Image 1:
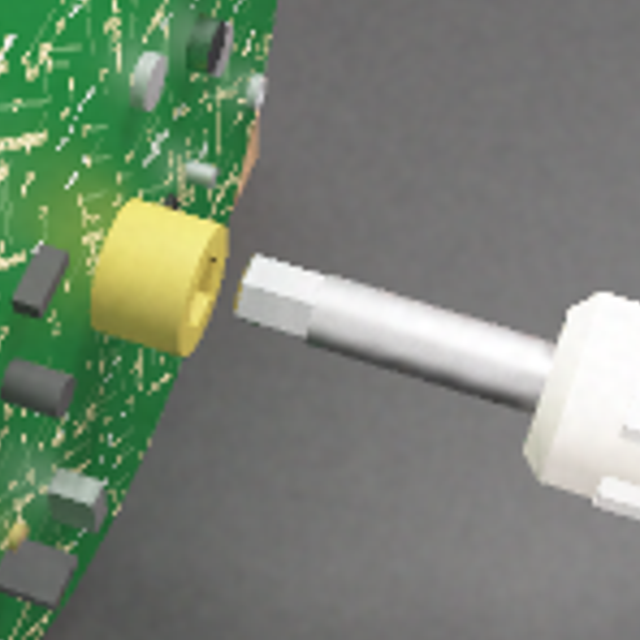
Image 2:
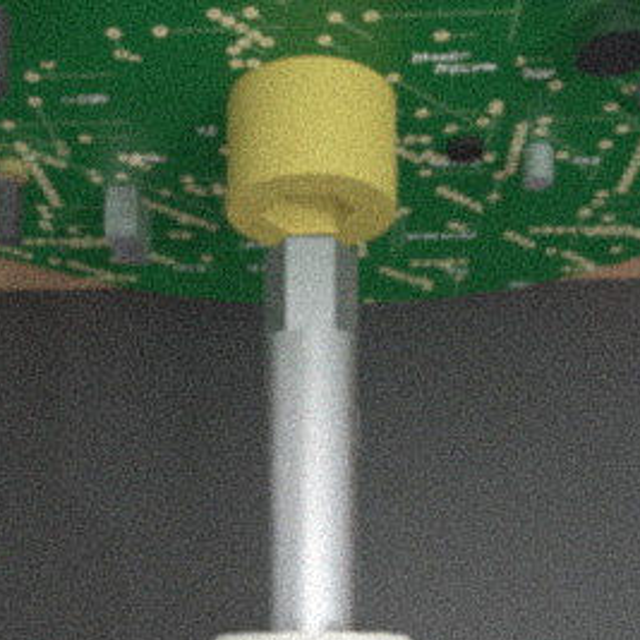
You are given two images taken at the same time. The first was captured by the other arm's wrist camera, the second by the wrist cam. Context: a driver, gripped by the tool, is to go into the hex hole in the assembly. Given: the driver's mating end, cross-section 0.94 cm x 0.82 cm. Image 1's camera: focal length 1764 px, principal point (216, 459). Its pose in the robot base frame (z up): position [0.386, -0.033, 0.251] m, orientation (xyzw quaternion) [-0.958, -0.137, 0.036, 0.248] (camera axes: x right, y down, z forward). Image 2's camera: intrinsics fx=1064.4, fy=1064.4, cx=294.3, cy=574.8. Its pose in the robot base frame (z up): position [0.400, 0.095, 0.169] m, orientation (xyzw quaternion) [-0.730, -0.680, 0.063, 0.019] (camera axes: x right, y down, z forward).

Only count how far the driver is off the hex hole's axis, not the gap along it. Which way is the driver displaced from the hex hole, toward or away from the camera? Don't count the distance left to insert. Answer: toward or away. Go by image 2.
toward
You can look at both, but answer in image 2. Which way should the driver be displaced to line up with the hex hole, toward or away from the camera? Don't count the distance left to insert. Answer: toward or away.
away
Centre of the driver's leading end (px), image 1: (243, 286)
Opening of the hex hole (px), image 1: (203, 291)
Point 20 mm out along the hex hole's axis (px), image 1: (348, 336)
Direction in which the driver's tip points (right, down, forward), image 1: [-0.94, -0.31, 0.15]
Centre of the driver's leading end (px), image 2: (310, 248)
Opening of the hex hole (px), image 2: (311, 214)
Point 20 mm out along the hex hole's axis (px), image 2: (310, 395)
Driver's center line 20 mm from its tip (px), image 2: (311, 438)
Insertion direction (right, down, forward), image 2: [0.01, -0.99, 0.11]
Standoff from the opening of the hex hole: 0.55 cm
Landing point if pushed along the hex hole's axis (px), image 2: (310, 197)
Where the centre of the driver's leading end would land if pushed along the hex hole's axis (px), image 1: (203, 274)
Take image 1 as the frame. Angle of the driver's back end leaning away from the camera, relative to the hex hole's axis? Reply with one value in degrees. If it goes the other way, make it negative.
1
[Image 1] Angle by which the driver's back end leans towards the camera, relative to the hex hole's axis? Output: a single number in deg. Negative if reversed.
-1
